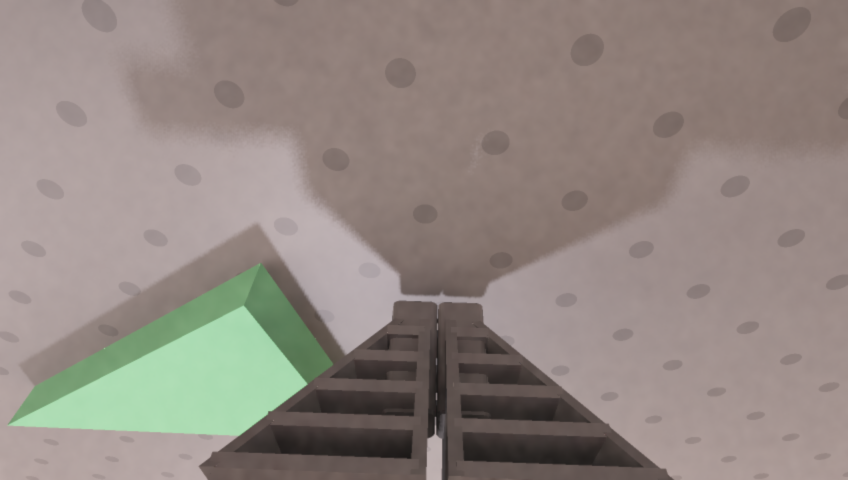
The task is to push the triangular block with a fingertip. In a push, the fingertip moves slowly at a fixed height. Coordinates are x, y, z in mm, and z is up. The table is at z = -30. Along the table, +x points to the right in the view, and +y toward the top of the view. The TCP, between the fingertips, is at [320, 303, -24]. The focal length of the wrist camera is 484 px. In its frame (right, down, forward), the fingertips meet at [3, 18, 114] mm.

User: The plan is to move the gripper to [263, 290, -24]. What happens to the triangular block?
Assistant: It slides, and turns counterclockwise by about 20° (seen from above).

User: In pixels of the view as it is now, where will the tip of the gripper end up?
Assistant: [211, 342]

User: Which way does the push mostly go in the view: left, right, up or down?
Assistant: left
